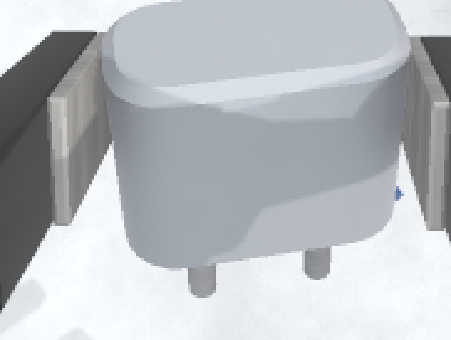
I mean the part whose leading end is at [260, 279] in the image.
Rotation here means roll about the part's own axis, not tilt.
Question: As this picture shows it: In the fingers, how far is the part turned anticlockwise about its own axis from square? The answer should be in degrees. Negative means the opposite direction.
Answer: 11.6
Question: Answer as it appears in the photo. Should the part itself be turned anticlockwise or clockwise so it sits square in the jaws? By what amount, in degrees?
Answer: 11.6 degrees clockwise
